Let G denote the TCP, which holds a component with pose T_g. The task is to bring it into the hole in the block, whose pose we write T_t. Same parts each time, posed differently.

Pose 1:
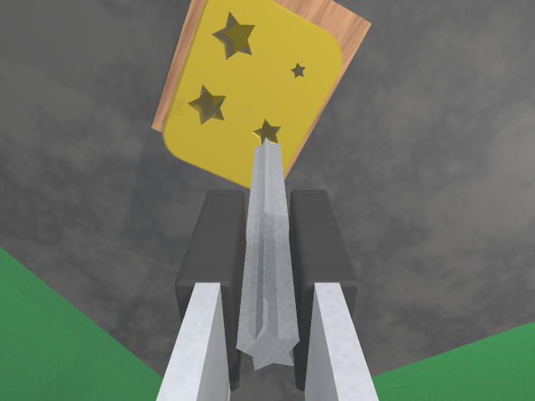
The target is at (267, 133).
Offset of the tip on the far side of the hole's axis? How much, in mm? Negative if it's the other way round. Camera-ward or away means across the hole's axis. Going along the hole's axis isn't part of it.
-1
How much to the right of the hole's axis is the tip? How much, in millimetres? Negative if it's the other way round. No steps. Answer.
0
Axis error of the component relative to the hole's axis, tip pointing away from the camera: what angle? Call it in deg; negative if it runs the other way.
0
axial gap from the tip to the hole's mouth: 22 mm

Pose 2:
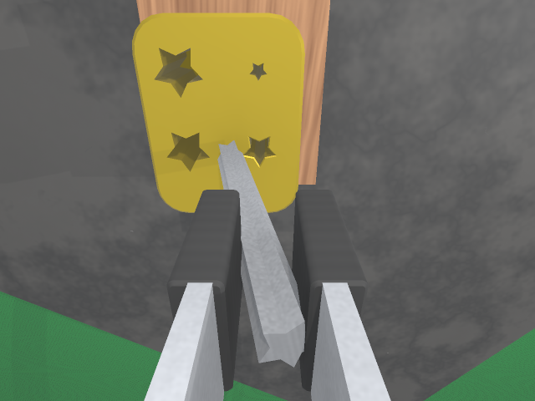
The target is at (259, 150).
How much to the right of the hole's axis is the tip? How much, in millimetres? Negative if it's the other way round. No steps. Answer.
-11
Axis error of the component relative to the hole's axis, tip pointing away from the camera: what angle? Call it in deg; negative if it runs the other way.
4
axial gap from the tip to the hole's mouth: 3 mm

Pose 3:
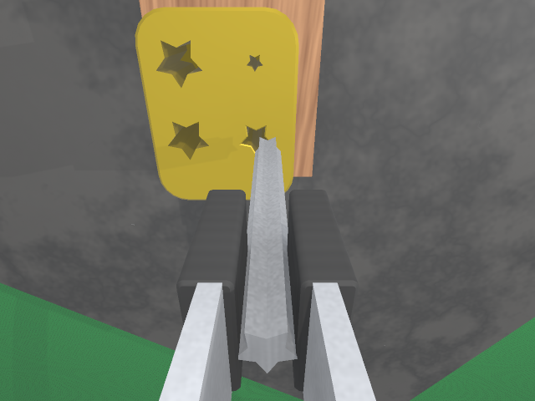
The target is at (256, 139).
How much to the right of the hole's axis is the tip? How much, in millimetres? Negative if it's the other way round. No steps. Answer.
5
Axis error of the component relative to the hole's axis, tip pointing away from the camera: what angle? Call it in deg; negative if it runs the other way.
0
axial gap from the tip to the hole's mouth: 10 mm

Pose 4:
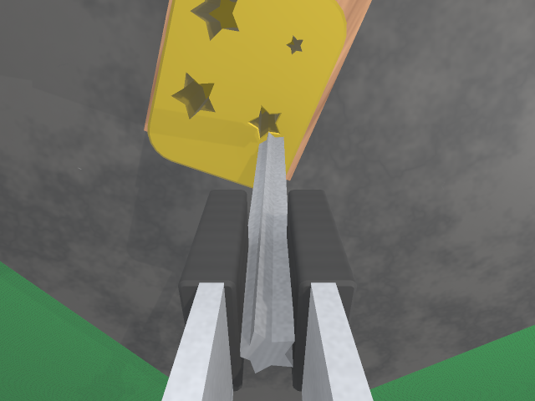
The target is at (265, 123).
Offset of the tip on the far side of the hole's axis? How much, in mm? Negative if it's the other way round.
7
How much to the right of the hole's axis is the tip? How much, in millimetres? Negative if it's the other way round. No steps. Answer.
2
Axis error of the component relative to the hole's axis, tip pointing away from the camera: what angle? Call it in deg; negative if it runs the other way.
-1
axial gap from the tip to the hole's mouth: 5 mm
